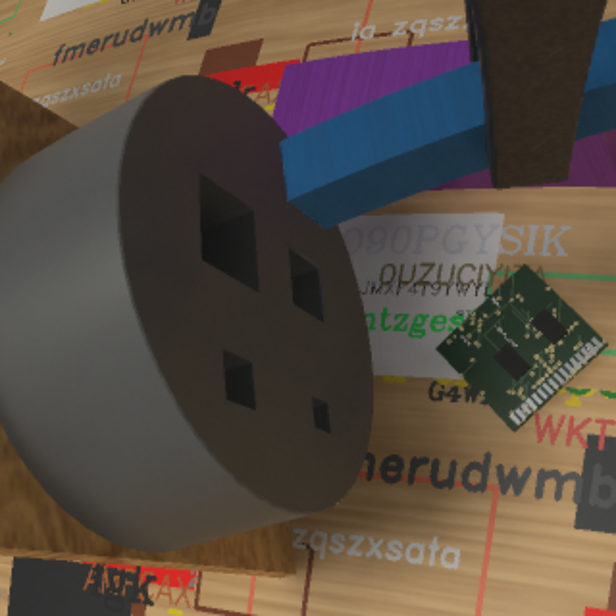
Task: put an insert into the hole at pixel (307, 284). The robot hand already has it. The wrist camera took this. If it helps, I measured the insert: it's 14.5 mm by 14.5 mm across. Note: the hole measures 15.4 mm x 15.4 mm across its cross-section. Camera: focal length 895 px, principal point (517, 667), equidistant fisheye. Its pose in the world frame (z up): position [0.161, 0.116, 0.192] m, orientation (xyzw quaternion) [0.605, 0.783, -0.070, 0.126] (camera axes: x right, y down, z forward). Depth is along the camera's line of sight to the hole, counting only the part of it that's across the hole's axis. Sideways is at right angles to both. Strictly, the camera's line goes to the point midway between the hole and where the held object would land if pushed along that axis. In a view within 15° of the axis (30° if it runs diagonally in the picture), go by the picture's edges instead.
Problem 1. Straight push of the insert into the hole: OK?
Not yet. Swing the insert's tail end 3 deg toward the bottom of the picture, pivoting on its tip. Shift the insert 21 mm toward the bottom of the picture and 35 mm further from the camera. Then slide it straight in.

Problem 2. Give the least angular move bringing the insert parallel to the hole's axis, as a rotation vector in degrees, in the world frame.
[0, 0, -3]

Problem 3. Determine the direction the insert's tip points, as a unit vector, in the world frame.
[0.45, -0.89, 0.00]

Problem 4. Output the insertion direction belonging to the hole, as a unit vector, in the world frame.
[0.40, -0.92, 0.00]

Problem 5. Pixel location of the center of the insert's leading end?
(301, 186)

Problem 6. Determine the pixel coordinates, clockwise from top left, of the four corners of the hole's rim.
(289, 246), (320, 267), (325, 322), (294, 302)

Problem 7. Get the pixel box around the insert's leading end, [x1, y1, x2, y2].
[280, 144, 322, 227]

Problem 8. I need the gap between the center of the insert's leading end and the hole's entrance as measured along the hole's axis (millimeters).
21 mm

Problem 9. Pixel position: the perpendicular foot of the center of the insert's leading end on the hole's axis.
(387, 258)

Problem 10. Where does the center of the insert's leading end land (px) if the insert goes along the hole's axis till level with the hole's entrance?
(211, 222)
